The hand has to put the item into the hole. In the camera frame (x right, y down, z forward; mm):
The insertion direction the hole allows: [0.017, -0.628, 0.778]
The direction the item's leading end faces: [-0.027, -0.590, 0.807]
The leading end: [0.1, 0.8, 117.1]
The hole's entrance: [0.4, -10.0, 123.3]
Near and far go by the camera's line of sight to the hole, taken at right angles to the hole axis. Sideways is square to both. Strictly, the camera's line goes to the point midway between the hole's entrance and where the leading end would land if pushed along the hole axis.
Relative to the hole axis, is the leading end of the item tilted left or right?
Left
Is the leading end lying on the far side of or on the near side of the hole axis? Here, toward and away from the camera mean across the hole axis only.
Far side
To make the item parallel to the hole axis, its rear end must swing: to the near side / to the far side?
Far side
